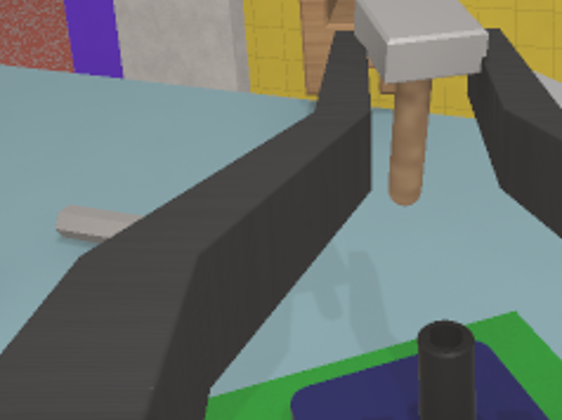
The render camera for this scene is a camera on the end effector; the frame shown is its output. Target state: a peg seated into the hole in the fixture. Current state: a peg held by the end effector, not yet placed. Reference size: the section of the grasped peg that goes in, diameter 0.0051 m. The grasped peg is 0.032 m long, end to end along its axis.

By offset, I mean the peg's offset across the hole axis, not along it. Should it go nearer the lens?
Yes

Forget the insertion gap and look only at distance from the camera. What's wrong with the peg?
Too far from the camera.

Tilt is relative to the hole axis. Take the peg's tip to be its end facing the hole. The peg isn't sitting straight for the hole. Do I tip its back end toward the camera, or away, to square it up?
Away

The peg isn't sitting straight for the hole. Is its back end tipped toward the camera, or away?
Toward

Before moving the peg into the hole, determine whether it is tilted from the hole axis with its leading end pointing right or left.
left

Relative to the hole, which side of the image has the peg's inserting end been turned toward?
Left

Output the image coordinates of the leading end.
(403, 201)

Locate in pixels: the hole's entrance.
(445, 336)

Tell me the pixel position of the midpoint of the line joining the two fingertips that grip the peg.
(417, 63)

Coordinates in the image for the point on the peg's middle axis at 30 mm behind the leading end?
(418, 26)

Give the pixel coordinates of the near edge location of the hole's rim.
(446, 348)

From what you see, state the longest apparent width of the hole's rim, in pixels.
37 px

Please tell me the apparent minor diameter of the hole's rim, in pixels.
24 px

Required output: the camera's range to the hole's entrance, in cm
12.8 cm

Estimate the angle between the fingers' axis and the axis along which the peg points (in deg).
81°

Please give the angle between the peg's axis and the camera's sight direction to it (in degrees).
51°

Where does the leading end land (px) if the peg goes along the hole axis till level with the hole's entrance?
(407, 295)
